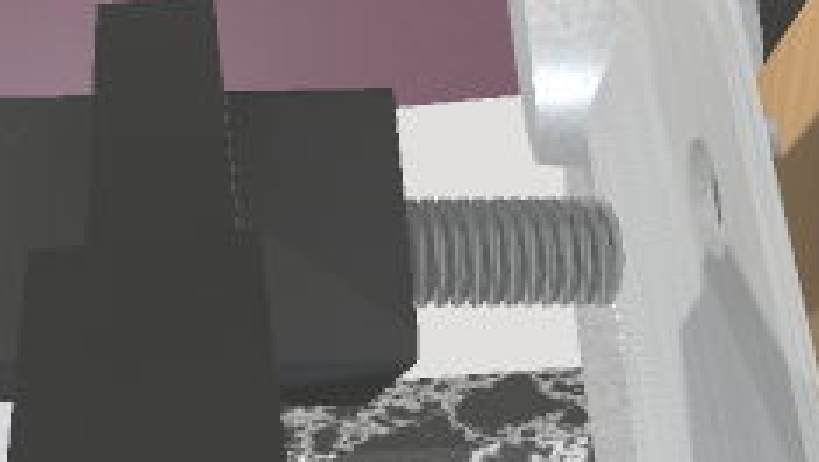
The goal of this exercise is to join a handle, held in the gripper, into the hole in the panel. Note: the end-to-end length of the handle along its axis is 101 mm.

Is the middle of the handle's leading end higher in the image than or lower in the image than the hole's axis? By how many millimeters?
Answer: lower, 4 mm
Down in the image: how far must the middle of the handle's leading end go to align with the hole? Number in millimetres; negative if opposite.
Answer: -4
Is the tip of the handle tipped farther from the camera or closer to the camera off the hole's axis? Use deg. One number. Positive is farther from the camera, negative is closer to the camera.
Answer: 10.5
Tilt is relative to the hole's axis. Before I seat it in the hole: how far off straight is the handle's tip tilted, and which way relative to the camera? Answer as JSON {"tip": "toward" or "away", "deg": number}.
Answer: {"tip": "away", "deg": 10.5}
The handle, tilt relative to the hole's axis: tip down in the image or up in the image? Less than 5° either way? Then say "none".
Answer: none
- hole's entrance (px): (703, 196)
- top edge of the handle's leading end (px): (601, 197)
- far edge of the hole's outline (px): (689, 197)
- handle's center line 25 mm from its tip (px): (327, 252)
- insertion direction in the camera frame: [0.99, -0.09, -0.11]
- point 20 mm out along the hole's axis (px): (478, 211)
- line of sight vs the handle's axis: 69.4°
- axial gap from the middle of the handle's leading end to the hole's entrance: 10 mm
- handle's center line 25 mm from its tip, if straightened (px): (323, 269)
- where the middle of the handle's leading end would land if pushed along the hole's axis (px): (714, 244)
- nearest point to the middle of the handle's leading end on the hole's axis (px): (595, 203)
